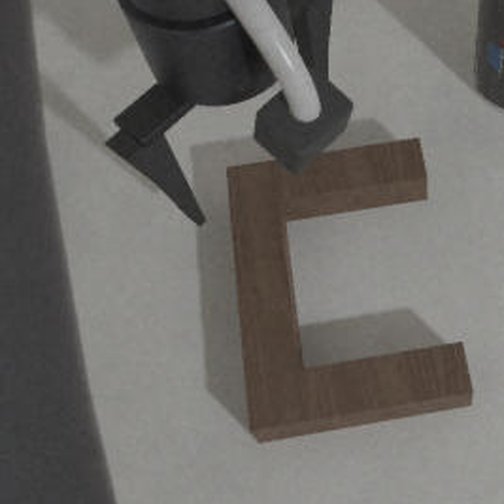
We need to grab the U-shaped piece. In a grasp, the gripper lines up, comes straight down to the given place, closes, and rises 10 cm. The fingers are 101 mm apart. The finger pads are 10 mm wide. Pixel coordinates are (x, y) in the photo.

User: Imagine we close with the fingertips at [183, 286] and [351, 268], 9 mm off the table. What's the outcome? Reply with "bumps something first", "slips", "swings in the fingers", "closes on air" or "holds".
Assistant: holds
